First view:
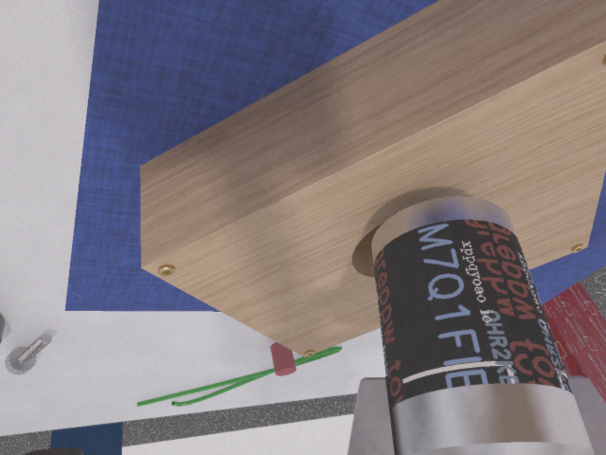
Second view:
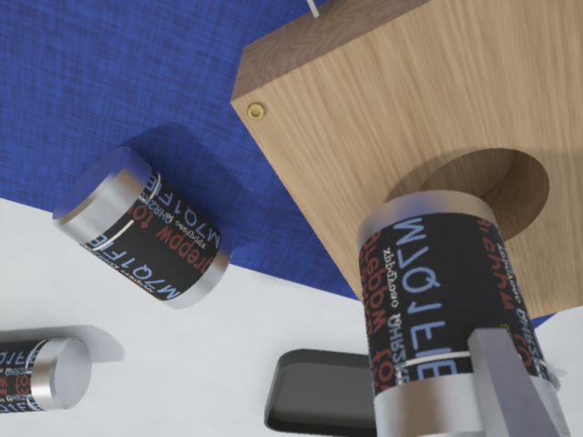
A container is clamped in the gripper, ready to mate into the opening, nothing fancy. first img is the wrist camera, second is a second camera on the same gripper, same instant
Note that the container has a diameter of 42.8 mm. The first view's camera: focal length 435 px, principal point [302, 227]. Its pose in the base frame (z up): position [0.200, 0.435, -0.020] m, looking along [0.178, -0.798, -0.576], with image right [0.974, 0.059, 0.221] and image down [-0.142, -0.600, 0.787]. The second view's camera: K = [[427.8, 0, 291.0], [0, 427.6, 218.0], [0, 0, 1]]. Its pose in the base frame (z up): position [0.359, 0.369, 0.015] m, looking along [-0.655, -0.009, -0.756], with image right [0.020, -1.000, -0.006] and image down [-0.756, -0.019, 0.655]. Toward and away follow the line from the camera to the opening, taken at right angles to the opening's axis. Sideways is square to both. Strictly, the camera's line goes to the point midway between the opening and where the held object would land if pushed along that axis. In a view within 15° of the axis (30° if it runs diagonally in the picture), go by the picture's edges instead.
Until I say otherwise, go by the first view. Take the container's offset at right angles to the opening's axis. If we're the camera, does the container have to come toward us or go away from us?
away from us
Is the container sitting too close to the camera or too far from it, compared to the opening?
Too close
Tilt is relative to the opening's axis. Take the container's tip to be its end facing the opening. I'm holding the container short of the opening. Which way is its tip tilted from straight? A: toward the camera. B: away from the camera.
B
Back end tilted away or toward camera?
toward
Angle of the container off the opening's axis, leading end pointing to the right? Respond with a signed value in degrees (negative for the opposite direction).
+11.4
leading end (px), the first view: [438, 235]
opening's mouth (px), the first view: [410, 245]
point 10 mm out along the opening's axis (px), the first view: [420, 267]
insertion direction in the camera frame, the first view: [-0.22, -0.79, 0.58]
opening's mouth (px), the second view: [478, 205]
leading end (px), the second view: [422, 228]
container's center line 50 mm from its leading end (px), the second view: [457, 388]
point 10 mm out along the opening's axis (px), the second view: [488, 224]
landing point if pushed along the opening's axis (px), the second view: [414, 206]
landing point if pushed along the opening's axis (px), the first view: [425, 208]
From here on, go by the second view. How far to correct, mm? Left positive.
-19 mm
